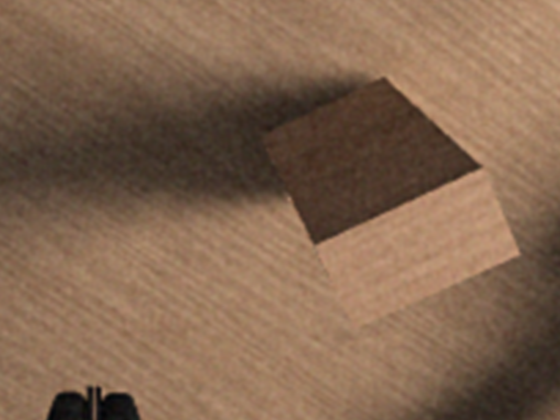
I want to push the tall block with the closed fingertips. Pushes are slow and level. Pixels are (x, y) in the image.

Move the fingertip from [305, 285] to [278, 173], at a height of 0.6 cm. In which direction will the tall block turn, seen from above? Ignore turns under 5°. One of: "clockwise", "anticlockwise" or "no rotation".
clockwise
